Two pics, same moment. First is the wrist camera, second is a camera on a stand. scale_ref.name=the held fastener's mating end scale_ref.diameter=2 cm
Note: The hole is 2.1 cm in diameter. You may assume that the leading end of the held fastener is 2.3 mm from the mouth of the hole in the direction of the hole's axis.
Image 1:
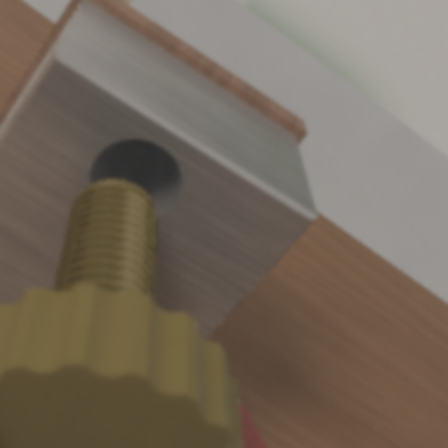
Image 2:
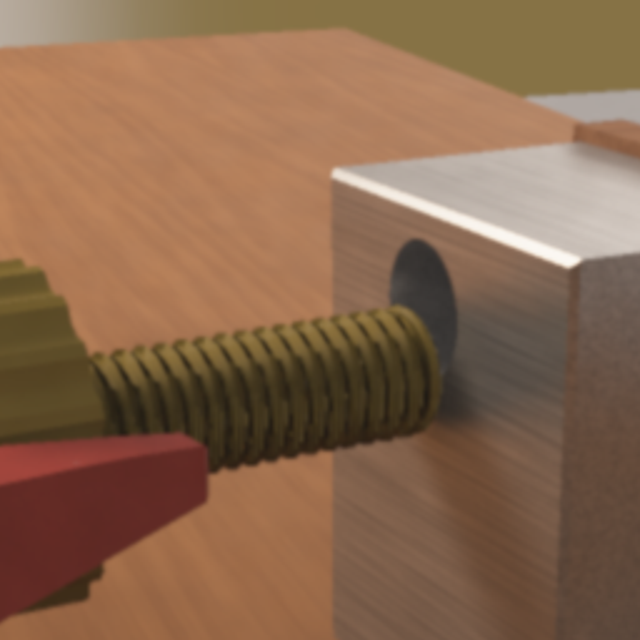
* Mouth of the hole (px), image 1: [135, 181]
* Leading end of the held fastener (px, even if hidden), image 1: [114, 214]
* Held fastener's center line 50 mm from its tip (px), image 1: [95, 362]
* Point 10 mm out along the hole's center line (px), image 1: [132, 202]
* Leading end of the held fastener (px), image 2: [409, 370]
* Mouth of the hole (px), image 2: [422, 309]
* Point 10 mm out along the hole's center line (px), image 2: [362, 317]
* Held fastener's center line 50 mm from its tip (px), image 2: [102, 423]
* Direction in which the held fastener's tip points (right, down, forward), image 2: [0.89, -0.19, 0.42]
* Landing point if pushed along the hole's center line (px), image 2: [422, 368]
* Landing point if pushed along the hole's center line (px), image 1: [115, 210]

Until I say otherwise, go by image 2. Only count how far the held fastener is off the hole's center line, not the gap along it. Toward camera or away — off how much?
2 mm away from the camera.

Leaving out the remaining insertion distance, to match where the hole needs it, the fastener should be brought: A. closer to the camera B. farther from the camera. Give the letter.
A

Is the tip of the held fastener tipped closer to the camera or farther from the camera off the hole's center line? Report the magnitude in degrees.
Farther, 2 degrees

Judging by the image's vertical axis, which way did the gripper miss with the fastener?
Down

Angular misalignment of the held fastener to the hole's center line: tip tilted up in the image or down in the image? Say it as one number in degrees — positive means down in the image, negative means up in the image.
-1

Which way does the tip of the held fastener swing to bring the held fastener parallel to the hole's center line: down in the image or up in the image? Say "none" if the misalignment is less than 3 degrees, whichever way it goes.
none
